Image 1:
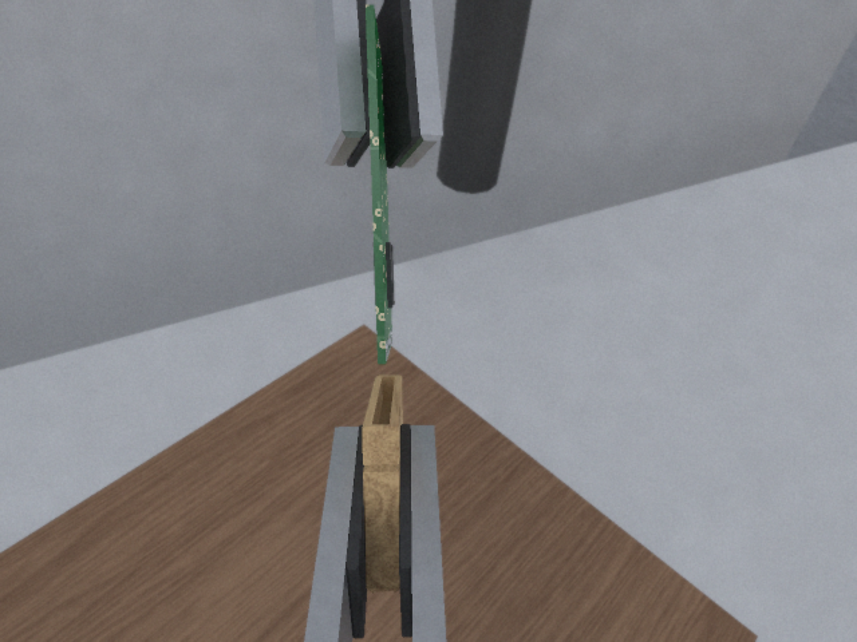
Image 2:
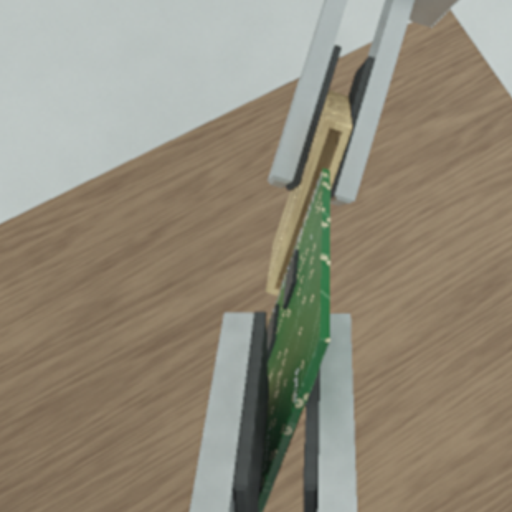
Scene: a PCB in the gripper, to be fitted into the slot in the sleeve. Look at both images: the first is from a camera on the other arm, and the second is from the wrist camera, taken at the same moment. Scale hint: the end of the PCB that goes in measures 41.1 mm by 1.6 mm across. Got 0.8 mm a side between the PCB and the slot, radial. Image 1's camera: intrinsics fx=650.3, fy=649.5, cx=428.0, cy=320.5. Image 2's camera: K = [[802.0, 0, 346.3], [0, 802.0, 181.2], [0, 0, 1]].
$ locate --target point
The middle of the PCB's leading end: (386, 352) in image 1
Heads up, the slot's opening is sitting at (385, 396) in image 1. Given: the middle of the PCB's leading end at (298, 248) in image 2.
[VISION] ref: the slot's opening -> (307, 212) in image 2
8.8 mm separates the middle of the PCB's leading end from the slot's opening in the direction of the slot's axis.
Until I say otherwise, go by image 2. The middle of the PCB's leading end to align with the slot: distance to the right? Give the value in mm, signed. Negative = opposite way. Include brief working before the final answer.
Leading end at (298, 248), slot at (307, 212)
Gap along the axis ≈ 8.8 mm
Pushed straight in, it lands at (299, 233)
Its miss has a component of 6.5 px to the left
Scale that way ≈ 4.24 px/mm
Offset = 6.5 / 4.24 = 1.5 mm
Final answer: 1.5
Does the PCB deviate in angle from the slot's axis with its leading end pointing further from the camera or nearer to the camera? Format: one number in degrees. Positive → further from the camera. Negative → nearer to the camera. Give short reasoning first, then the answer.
Leading end at (298, 248)
50 mm back along its center line: (287, 383)
If it were straight, that would be at (287, 369)
The difference has a component of 14.2 px further from the camera
At about 5.15 px/mm, that's 14.2 / 5.15 = 2.8 mm
Its rear end leans asin(2.8 / 50) = 3° that way, so its leading end points nearer to the camera
Final answer: -3
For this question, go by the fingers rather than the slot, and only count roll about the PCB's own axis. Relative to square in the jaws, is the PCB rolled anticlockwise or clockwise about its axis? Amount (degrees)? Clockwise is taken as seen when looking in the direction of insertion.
18° clockwise
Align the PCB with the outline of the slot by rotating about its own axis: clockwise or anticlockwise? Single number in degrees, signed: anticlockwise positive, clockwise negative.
0
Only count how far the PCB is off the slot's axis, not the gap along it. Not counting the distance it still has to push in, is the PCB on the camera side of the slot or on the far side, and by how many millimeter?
On the far side, 5.5 mm.
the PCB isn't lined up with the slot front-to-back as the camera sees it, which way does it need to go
forward, toward the camera
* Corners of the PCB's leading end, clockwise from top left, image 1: (386, 342), (392, 342), (386, 364), (377, 364)
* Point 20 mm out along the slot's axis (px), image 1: (383, 304)
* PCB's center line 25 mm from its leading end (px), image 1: (382, 239)
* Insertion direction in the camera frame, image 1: [0.01, 0.99, 0.12]
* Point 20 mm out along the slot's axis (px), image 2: (305, 247)
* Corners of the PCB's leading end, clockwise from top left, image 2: (322, 168), (329, 170), (275, 323), (268, 321)
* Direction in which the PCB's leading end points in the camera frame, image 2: [-0.02, -0.38, 0.93]
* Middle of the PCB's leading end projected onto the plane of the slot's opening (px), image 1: (387, 390)
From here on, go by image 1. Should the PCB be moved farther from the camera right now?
No
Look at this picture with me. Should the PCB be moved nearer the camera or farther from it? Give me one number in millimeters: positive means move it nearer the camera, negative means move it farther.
+5.7 mm
